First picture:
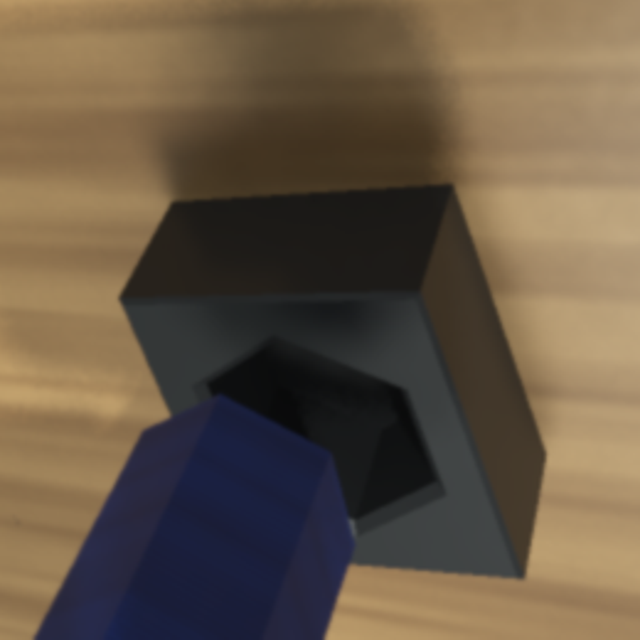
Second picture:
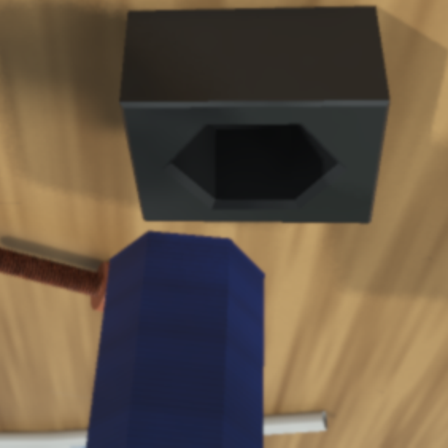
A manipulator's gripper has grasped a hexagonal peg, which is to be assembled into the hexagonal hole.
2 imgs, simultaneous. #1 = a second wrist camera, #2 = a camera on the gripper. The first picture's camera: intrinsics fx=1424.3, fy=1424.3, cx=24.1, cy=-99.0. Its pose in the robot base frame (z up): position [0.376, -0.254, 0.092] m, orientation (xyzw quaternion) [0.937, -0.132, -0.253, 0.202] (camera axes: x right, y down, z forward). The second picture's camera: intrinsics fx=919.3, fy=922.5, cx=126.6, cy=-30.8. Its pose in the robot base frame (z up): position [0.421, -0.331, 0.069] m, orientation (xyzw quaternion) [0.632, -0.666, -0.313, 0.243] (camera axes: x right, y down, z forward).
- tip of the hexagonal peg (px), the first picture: [246, 486]
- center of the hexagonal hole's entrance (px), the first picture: [315, 439]
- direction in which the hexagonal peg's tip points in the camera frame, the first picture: [0.44, -0.41, 0.80]
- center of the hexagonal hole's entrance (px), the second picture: [253, 169]
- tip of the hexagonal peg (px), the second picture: [186, 266]
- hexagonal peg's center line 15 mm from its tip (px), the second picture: [176, 419]
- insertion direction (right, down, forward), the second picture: [0.07, -0.72, 0.69]
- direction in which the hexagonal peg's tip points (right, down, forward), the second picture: [0.11, -0.73, 0.68]
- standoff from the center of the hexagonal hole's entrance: 12 mm
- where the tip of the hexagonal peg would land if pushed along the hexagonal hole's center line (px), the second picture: [189, 166]
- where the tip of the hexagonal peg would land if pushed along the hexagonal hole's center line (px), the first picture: [292, 367]
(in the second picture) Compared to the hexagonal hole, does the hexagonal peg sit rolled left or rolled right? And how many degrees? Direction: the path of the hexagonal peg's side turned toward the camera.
right, 6°
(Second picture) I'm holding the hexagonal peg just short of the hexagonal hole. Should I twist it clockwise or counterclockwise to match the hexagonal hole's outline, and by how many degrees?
Counterclockwise, 6 degrees.
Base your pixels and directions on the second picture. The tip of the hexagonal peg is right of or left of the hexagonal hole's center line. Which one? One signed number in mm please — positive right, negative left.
-7
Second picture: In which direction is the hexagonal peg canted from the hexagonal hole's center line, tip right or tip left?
right
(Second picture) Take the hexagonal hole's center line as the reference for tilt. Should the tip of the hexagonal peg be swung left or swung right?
It should be swung left.
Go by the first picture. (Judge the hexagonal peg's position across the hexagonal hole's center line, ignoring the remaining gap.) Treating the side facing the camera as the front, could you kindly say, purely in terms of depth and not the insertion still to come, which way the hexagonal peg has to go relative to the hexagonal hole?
Toward the back
